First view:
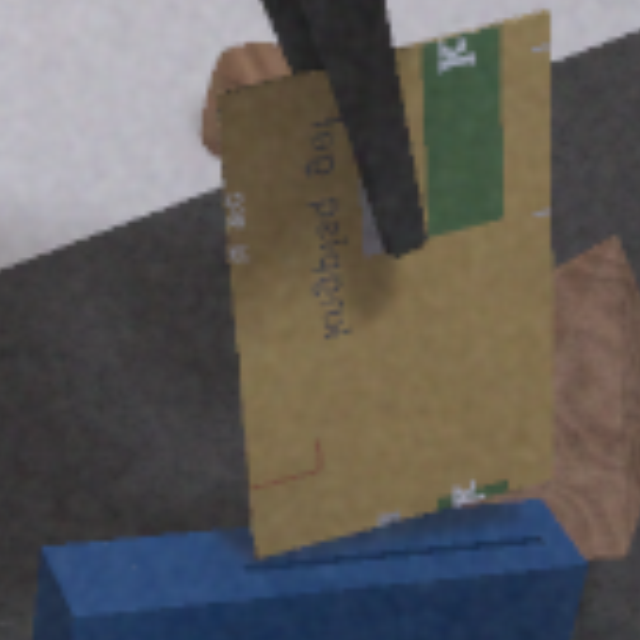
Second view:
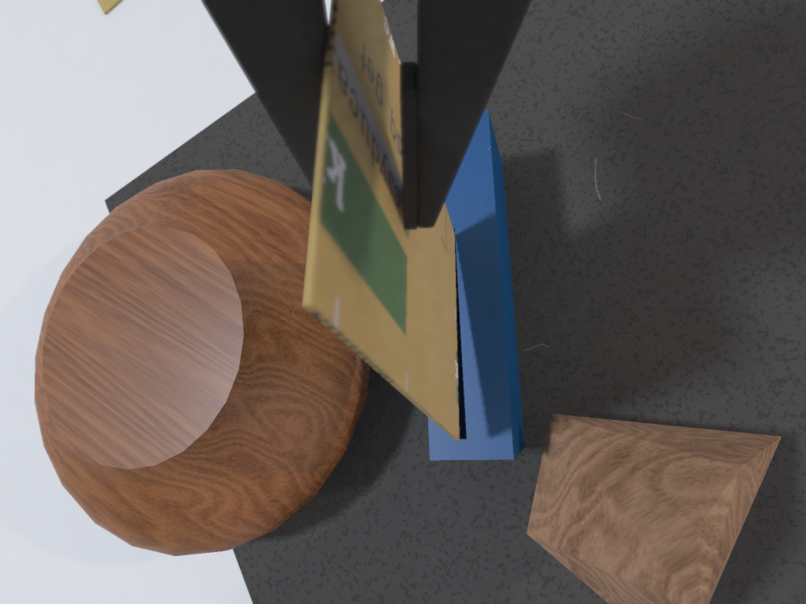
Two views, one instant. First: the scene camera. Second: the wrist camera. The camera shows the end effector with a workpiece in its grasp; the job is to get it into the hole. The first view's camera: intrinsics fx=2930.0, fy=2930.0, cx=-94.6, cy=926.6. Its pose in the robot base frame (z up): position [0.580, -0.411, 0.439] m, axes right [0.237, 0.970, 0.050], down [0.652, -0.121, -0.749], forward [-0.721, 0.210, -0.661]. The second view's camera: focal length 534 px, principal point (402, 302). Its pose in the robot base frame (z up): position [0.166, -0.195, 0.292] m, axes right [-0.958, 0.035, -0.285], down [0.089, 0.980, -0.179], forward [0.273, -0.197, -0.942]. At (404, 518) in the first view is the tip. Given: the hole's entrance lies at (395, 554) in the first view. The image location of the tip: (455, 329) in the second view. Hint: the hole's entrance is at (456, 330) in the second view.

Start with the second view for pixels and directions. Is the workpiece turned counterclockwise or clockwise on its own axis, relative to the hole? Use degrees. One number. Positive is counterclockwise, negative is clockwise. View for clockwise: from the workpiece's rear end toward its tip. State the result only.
0.0
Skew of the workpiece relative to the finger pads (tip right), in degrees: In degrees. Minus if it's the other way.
12.8
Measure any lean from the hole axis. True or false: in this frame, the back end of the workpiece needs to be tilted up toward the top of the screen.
False
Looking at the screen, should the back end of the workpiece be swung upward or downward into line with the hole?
downward
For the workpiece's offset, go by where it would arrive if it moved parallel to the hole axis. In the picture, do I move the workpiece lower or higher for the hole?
Move it higher in the picture.
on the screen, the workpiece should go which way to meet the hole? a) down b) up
b
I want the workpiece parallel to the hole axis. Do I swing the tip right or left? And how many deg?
Right, 2.3 deg
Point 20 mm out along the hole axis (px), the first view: (414, 455)
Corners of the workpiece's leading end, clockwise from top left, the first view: (262, 555), (543, 479), (545, 482), (264, 557)
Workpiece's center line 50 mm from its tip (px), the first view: (392, 260)
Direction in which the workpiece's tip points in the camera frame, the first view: [0.15, 0.74, 0.65]
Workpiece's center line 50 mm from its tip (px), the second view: (408, 231)
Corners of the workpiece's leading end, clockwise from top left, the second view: (451, 238), (454, 238), (459, 434), (455, 435)
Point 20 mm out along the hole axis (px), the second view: (439, 318)
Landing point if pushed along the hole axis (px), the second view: (460, 333)
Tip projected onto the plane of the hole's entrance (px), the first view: (398, 550)
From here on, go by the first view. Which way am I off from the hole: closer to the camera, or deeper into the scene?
Deeper into the scene.
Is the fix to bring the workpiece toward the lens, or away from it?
Toward the lens, 1.2 mm.
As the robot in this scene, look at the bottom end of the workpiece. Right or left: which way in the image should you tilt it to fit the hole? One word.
left
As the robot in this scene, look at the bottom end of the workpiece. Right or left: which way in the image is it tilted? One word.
right
